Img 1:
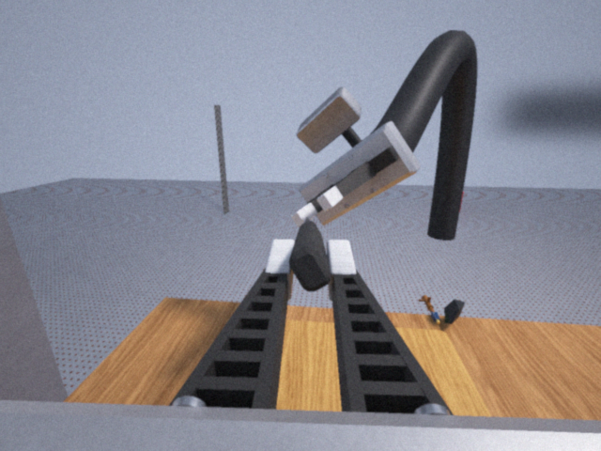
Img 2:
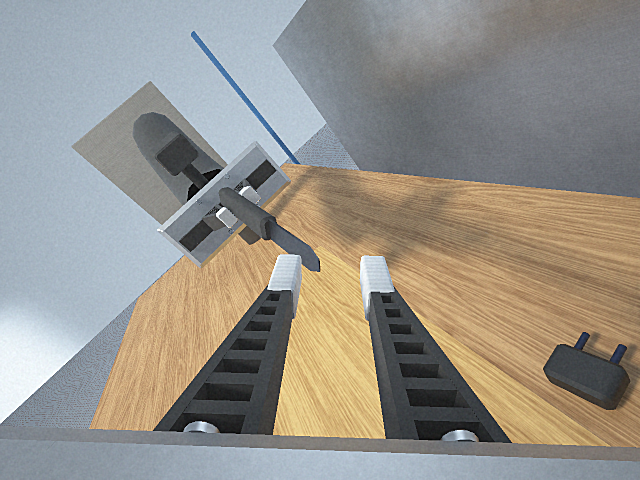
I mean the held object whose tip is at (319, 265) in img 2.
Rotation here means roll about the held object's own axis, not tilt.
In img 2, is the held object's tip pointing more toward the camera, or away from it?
Toward
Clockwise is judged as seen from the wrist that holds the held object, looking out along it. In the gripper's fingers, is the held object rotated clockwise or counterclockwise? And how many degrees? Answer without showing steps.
Counterclockwise, 30.7°
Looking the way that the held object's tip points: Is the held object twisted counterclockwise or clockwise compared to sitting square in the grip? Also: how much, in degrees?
Counterclockwise, 30.7°
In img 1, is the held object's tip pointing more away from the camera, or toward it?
Away
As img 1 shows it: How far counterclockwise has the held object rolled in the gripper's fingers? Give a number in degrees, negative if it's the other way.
30.7
